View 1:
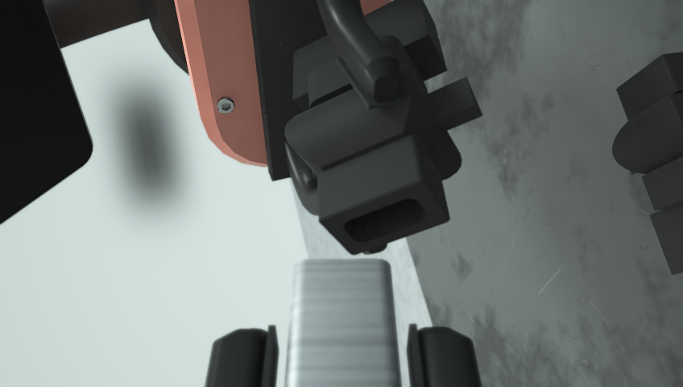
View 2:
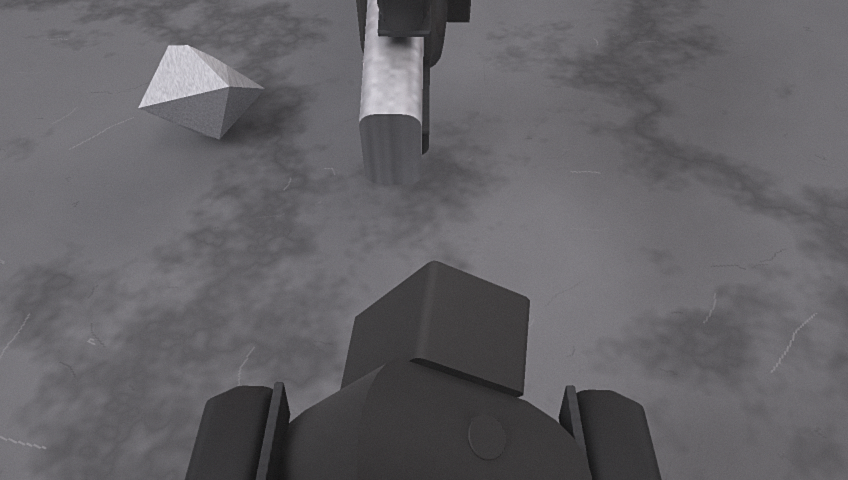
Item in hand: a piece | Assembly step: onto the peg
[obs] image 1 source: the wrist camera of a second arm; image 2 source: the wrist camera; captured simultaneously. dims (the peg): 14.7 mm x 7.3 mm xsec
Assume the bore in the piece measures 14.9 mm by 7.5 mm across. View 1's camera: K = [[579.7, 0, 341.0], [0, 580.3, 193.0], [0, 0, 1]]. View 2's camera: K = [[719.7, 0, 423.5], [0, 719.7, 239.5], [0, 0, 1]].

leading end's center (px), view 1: [384, 221]
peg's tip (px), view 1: [342, 275]
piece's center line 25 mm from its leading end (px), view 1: [373, 127]
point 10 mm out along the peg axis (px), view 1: [341, 228]
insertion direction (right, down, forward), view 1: [0.01, 0.66, -0.75]
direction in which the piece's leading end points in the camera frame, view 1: [0.04, 0.75, -0.66]
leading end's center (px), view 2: [437, 308]
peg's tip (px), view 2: [391, 151]
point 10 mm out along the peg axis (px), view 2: [389, 222]
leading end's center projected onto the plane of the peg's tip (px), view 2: [437, 187]
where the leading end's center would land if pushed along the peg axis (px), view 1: [391, 298]

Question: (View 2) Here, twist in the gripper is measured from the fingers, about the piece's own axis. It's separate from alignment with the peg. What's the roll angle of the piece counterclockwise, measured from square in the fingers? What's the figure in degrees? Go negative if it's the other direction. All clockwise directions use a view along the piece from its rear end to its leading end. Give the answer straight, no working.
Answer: -29.2

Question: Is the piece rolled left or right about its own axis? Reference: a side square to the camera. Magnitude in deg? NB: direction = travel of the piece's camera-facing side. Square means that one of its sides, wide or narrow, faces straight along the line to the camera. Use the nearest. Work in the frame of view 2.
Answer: right, 26.7°

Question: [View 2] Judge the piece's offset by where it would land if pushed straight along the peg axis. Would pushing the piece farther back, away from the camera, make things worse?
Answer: Yes

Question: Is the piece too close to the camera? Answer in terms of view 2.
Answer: No.

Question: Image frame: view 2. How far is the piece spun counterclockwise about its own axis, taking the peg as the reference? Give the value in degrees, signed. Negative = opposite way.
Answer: -29.0

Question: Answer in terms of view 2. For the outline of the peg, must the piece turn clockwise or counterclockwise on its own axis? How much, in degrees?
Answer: counterclockwise, 29.0°

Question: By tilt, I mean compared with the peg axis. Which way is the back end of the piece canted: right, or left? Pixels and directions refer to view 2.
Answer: It's canted left.

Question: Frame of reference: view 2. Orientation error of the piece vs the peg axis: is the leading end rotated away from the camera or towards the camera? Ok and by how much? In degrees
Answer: away, 2.0°
